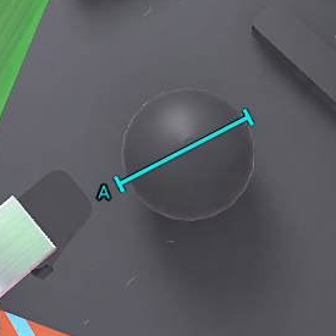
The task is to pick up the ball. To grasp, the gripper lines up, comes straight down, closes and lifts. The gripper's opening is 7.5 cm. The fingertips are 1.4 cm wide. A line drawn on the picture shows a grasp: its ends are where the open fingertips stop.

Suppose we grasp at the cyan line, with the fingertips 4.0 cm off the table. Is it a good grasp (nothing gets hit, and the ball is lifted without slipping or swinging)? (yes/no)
yes
